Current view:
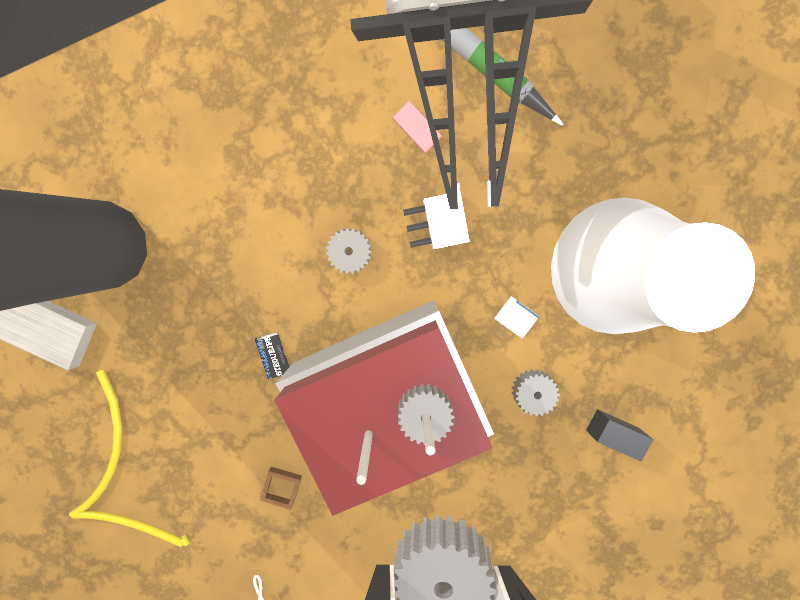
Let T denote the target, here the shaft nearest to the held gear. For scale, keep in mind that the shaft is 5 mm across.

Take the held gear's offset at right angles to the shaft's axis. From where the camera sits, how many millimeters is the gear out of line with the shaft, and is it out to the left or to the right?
0.9 mm, to the left
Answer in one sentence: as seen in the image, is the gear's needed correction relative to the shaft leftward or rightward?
Its needed correction is rightward.
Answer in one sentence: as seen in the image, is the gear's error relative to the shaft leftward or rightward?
Its error is leftward.
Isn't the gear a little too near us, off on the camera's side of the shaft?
No
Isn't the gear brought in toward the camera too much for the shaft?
No
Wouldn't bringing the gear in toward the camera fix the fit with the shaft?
Yes
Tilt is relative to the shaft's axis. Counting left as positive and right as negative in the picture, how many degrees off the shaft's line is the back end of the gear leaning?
5°
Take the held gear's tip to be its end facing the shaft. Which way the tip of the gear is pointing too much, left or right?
It points too much to the right.
